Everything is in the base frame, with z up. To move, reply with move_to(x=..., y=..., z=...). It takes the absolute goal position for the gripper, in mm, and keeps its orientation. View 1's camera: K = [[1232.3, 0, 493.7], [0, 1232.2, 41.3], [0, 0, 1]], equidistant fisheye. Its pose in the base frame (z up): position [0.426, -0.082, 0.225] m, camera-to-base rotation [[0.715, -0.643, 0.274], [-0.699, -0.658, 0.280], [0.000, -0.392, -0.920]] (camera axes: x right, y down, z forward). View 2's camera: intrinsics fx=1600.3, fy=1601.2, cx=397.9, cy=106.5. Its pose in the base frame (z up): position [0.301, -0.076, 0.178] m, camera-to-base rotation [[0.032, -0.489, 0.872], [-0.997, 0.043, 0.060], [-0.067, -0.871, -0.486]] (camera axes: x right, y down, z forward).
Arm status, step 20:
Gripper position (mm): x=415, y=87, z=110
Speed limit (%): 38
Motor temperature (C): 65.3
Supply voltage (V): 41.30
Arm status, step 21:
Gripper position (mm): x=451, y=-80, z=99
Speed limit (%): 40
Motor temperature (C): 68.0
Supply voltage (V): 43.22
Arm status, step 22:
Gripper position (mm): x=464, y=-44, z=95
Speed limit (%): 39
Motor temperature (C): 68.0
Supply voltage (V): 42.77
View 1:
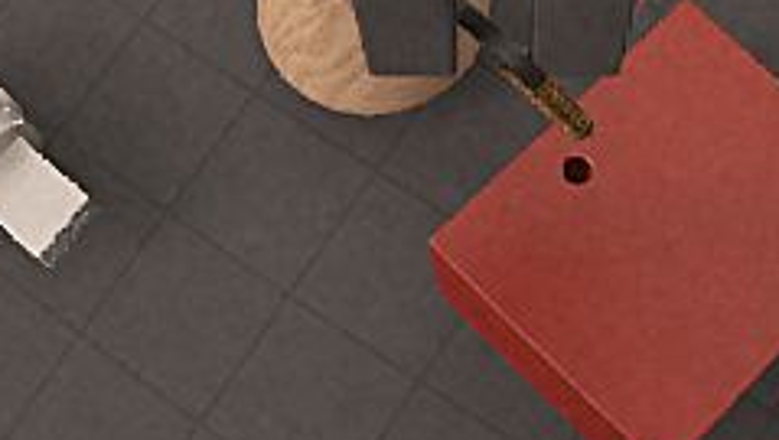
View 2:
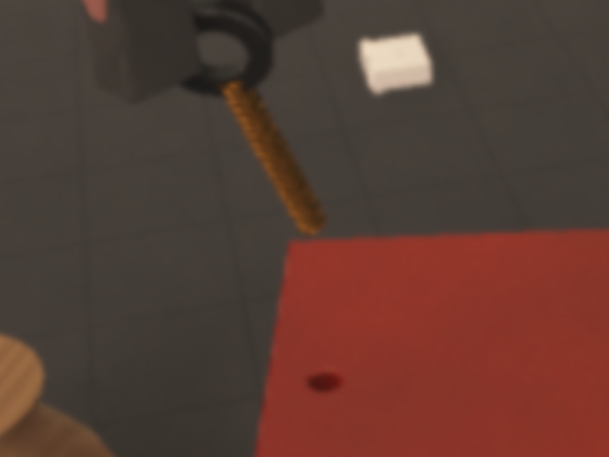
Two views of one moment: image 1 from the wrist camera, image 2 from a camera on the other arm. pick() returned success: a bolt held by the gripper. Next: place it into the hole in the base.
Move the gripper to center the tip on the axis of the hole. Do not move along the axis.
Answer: move_to(x=467, y=-43, z=95)
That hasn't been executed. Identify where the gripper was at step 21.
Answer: x=451, y=-80, z=99
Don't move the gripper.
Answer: move_to(x=464, y=-44, z=95)
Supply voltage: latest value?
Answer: 42.77 V
